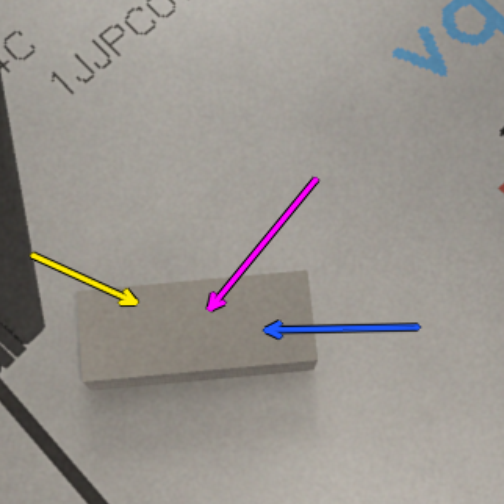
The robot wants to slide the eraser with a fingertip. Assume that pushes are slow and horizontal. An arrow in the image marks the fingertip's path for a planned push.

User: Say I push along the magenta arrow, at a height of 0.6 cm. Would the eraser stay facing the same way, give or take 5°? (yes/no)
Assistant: no
